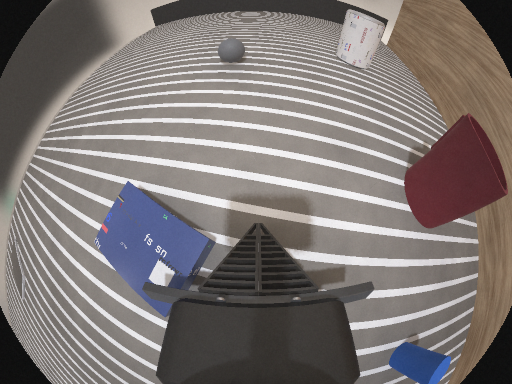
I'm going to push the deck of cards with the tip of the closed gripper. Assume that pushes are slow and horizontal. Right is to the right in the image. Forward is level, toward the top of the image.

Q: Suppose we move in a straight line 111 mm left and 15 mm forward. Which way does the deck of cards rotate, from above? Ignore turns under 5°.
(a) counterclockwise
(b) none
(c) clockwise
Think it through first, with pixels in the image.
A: The push goes from (258, 225) to (136, 203).
In the image, it goes mostly left.
The center of mass is at (145, 244).
The push's line passes above the center of mass.
Pushing left, above the center of mass, turns it counterclockwise.
Answer: a

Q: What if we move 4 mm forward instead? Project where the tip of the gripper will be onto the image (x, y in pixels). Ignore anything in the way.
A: (258, 220)

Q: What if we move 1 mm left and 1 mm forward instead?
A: (256, 224)
